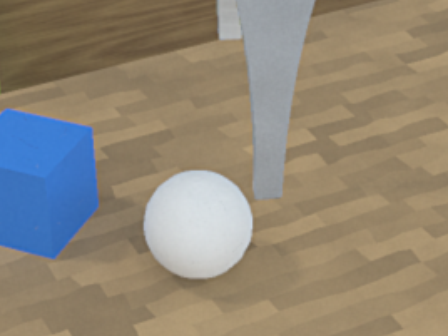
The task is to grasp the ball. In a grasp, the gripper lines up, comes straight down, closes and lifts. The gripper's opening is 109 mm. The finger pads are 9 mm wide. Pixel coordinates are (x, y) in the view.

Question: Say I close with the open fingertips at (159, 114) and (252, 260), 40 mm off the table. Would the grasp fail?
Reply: Yes.
